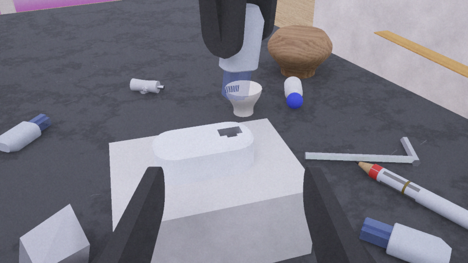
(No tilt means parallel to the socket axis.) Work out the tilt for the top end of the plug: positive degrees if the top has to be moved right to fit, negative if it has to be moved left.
-7°
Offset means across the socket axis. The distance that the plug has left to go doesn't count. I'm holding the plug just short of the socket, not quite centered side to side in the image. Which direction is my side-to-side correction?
Leftward.
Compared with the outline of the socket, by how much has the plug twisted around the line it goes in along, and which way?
Anticlockwise, 12°.
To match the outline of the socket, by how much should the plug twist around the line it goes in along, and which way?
Clockwise, 12°.
